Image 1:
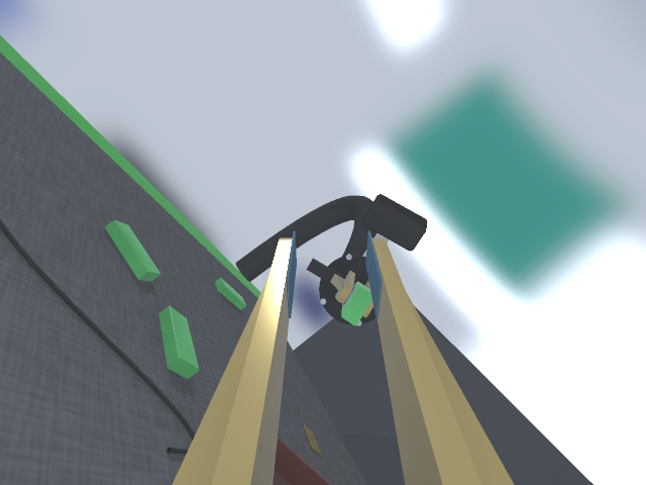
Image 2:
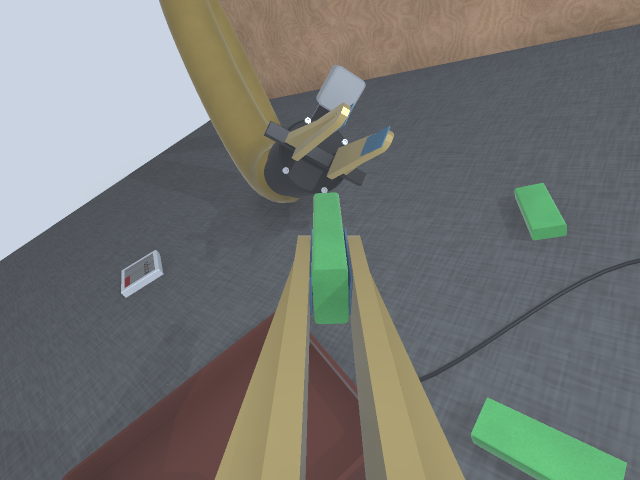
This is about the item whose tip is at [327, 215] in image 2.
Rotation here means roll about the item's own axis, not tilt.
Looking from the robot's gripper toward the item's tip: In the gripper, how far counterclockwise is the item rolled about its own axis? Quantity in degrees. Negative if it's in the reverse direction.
3
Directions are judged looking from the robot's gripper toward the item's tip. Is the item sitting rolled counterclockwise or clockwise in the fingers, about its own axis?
Counterclockwise
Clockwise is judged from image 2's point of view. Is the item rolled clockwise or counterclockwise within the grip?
Counterclockwise
